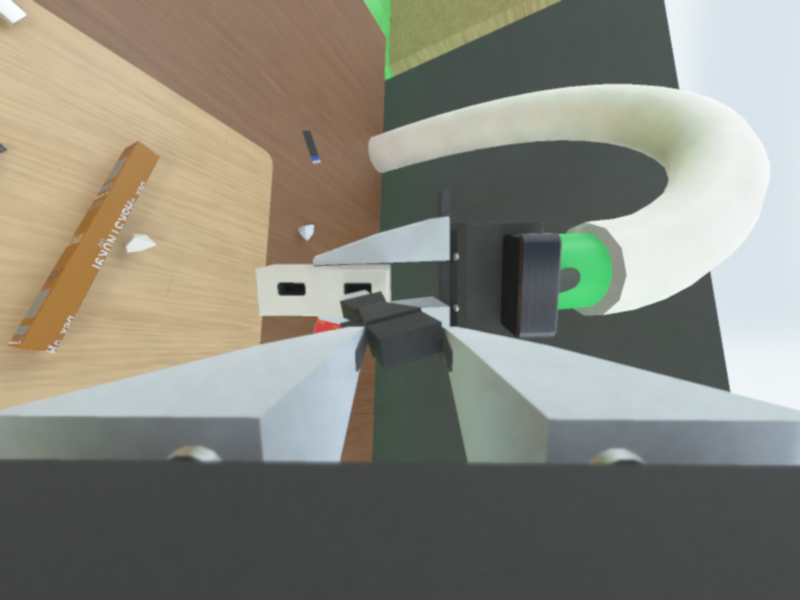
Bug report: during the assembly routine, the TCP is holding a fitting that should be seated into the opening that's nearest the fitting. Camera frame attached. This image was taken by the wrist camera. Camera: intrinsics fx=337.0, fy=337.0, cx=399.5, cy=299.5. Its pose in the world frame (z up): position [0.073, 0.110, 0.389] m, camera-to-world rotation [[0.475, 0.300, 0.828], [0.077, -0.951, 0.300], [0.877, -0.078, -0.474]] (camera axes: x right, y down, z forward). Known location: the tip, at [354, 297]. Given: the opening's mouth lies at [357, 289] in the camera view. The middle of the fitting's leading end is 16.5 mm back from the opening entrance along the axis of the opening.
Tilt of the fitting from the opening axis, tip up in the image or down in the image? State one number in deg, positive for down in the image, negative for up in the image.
0
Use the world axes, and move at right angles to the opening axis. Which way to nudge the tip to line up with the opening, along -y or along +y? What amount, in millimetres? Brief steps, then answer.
Move right ≈ -0.2 mm, along [0.47, 0.07, 0.88]
Move down in the image ≈ -1.8 mm, along [0.46, -0.87, -0.17]
y: -0.2 × 0.07 + -1.8 × -0.87 = 1.6 mm
So: +y, 1.6 mm
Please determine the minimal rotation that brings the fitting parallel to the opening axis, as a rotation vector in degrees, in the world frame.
[10, -19, -4]
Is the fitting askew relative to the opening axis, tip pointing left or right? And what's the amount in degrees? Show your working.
Tip at [354, 297]
50 mm back along its center line: [382, 320]
If it were straight, that would be at [335, 322]
The difference has a component of 45.9 px right
At about 2.52 px/mm, that's 45.9 / 2.52 = 18.2 mm
Its back end leans asin(18.2 / 50) = 21° that way, so its tip points left
So: left, 21°
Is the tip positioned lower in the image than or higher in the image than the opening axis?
lower
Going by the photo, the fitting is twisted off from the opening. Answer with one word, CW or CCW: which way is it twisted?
CCW
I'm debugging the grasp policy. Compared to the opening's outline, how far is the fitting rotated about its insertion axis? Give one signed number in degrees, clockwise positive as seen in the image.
-10°
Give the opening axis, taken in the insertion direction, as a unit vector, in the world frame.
[0.76, 0.48, -0.44]
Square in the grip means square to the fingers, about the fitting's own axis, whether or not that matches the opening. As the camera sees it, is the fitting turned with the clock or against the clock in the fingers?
against
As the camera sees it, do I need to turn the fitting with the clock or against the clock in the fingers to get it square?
with
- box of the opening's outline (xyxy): [344, 283, 371, 295]
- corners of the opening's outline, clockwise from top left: [344, 283], [370, 283], [371, 295], [344, 295]
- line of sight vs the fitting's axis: 17°
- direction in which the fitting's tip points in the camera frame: [-0.35, -0.19, 0.92]
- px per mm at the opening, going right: 1.7
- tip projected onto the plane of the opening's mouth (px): [358, 292]
